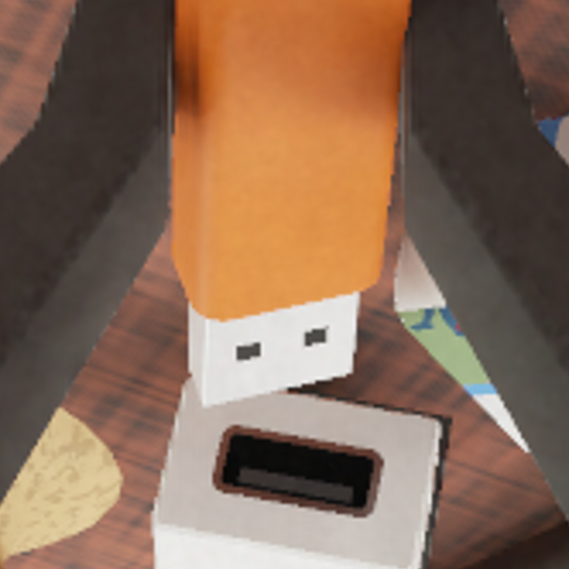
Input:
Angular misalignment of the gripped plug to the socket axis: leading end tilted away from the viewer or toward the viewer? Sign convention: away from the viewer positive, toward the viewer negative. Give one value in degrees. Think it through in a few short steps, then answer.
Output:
If it were straight, the gripped plug would be seen about 27° from end-on
It's seen about 39° from end-on
Its tail end leans 39 - 27 = 12° away from the viewer, so its leading end points toward the viewer
Final answer: -12
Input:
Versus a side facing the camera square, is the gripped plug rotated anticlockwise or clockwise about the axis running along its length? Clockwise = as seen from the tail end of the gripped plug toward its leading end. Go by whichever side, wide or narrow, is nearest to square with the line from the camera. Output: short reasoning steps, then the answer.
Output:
Across its leading end, its midline runs from (195, 386) to (343, 352)
Square to the camera, that would run from (191, 364) to (347, 374)
So it's rolled about 21° anticlockwise
Final answer: anticlockwise
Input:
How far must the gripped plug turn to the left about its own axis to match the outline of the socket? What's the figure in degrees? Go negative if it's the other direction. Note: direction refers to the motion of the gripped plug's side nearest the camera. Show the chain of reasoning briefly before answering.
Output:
Across its leading end, its midline runs from (195, 386) to (343, 352)
Matched to the socket, that would run from (193, 356) to (346, 383)
So it's rolled about 29° to the right
Final answer: +29
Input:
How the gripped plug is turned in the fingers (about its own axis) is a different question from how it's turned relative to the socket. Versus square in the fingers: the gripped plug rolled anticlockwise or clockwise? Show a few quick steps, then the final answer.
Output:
Across its leading end, its midline runs from (195, 386) to (343, 352)
Square in the fingers, that would run from (191, 366) to (347, 372)
So it's rolled about 19° anticlockwise
Final answer: anticlockwise
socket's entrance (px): (297, 471)
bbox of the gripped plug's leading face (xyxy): [186, 331, 353, 409]
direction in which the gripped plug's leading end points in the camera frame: [-0.04, 0.68, 0.73]
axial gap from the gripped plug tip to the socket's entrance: 19.4 mm
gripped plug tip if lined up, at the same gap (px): (300, 363)
